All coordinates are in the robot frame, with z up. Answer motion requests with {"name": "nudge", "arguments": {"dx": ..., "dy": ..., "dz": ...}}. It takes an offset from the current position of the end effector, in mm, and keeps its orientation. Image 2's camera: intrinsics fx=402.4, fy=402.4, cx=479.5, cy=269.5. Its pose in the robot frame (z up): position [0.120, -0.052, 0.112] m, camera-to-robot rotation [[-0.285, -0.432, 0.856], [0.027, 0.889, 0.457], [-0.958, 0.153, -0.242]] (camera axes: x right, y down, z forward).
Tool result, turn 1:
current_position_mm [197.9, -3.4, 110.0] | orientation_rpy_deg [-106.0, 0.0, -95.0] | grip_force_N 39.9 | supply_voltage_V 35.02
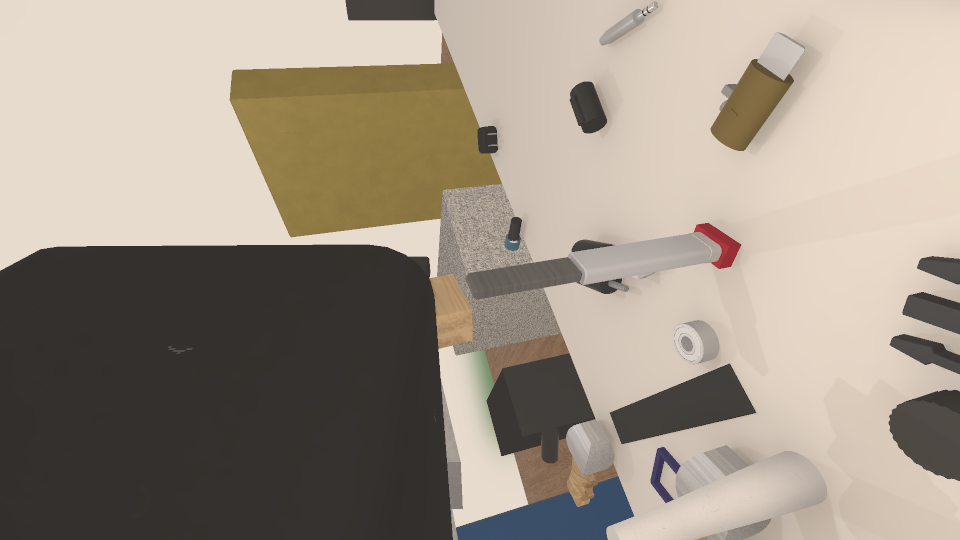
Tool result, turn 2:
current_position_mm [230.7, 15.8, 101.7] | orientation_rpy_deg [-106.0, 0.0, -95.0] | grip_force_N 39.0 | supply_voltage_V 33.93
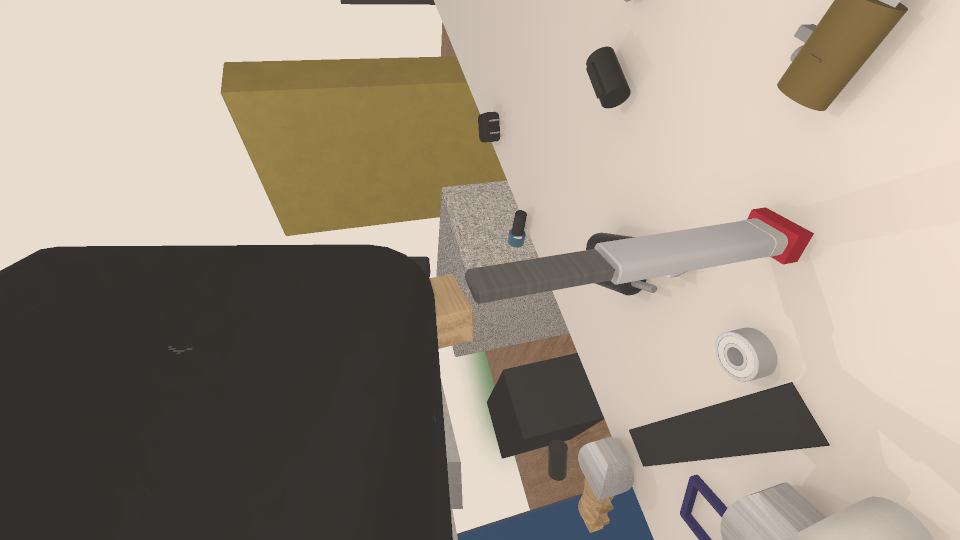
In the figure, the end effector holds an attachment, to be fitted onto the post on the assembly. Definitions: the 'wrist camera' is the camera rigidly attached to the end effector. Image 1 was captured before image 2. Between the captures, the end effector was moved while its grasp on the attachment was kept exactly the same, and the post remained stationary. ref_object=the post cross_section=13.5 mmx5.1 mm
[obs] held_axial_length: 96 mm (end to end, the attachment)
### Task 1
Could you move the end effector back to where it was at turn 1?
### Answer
{"name": "nudge", "arguments": {"dx": -32.8, "dy": -19.2, "dz": 8.3}}
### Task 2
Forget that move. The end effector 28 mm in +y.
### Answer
{"name": "nudge", "arguments": {"dx": 0.0, "dy": 28.0, "dz": 0.0}}
